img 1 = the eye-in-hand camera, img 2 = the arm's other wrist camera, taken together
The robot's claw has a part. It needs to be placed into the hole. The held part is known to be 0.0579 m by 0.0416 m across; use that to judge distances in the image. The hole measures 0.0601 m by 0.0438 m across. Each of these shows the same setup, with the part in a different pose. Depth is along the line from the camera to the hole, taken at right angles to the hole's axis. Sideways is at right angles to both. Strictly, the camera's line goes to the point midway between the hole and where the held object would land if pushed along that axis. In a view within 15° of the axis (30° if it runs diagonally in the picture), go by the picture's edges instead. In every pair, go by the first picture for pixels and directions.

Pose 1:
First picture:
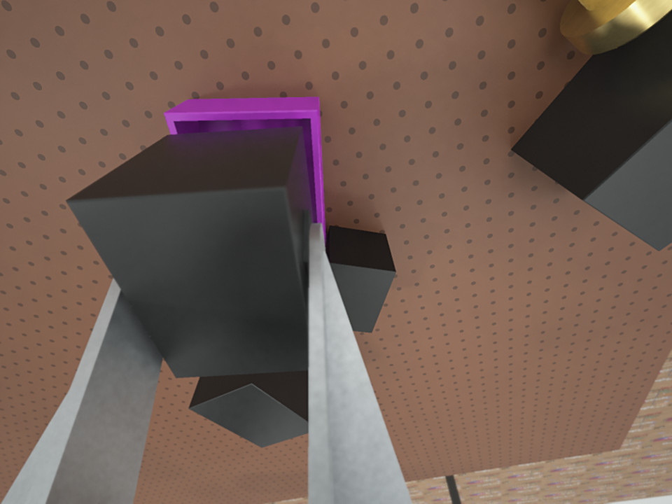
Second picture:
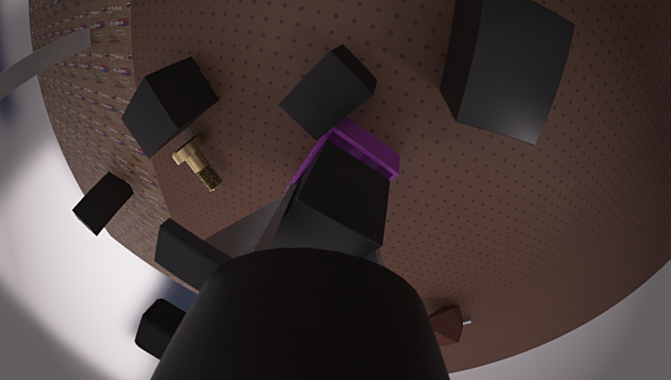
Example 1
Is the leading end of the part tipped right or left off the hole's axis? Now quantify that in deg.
Right, 1°
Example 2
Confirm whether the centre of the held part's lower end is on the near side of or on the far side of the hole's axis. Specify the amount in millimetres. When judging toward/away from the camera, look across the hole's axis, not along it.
Far side, 0.4 mm
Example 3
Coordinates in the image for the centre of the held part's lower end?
(255, 213)
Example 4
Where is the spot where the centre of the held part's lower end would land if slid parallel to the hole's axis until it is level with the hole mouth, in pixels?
(258, 204)
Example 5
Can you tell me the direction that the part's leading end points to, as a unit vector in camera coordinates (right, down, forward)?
[-0.03, -0.58, 0.82]

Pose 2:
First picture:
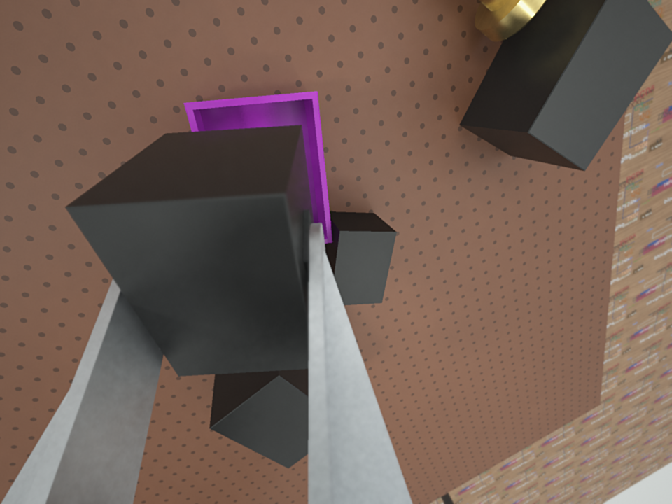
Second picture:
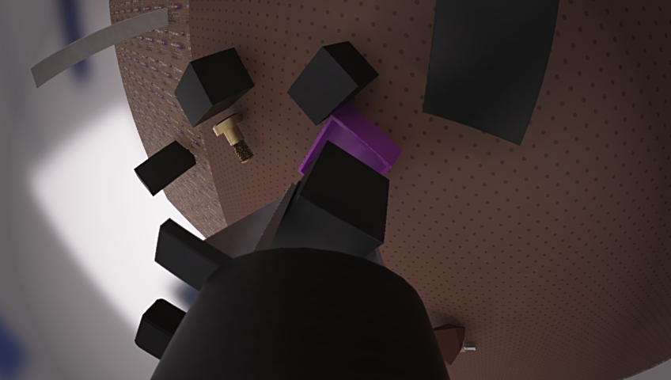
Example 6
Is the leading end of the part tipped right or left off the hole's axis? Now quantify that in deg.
Right, 14°
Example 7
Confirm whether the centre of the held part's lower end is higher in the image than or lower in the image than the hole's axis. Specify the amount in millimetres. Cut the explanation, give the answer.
Lower, 5.0 mm
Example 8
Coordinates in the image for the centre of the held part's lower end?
(254, 211)
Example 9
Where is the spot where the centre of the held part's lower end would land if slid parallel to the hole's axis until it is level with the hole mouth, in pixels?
(253, 196)
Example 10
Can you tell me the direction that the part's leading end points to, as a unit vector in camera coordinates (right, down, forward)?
[-0.03, -0.60, 0.80]
